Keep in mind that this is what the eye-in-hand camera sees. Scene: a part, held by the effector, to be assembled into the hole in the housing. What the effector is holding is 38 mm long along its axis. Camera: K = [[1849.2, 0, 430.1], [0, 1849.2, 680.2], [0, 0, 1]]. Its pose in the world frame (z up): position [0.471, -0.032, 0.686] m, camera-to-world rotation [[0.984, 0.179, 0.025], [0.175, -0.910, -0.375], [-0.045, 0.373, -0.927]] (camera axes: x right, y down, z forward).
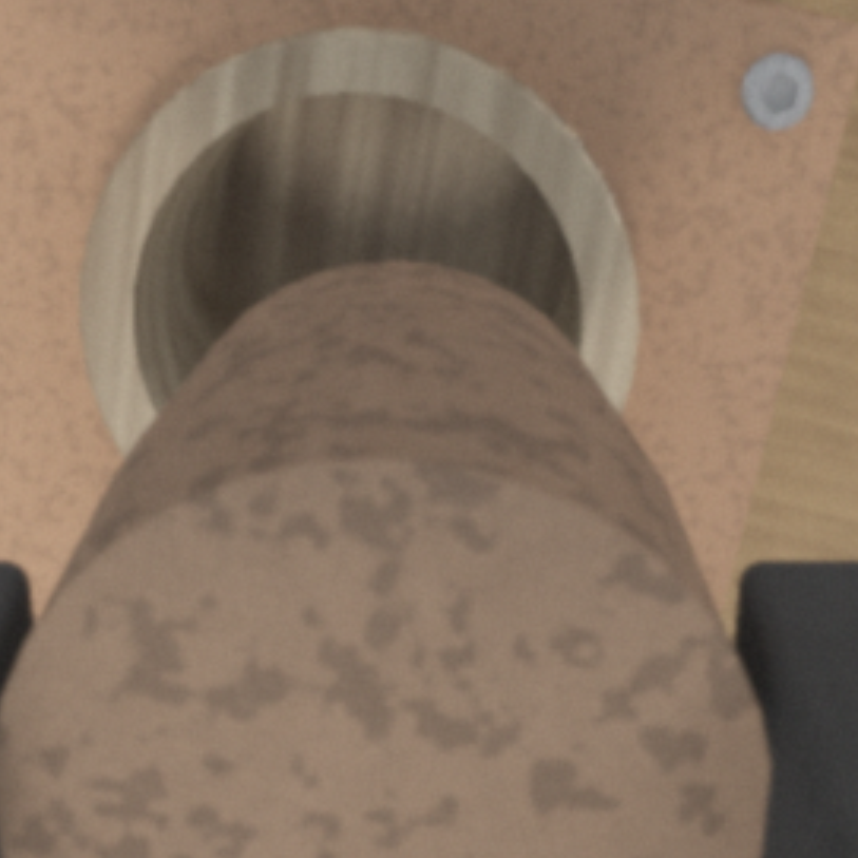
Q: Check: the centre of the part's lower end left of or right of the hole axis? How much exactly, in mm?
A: 4.3 mm right
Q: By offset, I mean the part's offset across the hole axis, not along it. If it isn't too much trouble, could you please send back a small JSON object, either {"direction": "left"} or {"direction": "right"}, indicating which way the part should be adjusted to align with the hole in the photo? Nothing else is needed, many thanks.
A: {"direction": "left"}
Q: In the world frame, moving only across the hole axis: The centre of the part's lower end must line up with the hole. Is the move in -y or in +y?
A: +y
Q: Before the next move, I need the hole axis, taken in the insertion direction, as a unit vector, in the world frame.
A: [0.00, 0.00, -1.00]
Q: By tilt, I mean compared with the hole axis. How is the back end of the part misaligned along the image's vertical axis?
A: Tilted down
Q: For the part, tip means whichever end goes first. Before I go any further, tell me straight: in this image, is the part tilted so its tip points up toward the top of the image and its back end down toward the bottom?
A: Yes
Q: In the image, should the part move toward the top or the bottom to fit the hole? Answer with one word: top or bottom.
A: top
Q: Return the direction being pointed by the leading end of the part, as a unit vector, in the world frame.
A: [-0.07, 0.13, -0.99]
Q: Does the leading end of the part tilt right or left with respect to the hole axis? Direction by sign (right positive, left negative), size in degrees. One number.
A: -2.5
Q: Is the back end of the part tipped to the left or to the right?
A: right
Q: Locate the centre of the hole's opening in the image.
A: [356, 328]
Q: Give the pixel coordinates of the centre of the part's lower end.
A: [394, 478]
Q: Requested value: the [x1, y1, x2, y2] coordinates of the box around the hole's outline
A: [132, 92, 582, 543]
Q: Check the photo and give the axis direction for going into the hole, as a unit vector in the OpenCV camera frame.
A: [0.04, -0.37, 0.93]
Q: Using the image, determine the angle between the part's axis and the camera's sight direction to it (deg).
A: 23.6
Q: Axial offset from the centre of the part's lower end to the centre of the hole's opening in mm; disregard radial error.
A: Unclear when looking along the axis: probably 20 to 35 mm. A side view would settle it.
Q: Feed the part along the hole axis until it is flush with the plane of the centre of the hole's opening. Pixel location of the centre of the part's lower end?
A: [415, 391]
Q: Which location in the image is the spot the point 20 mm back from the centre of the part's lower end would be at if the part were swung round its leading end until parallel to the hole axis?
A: [371, 582]
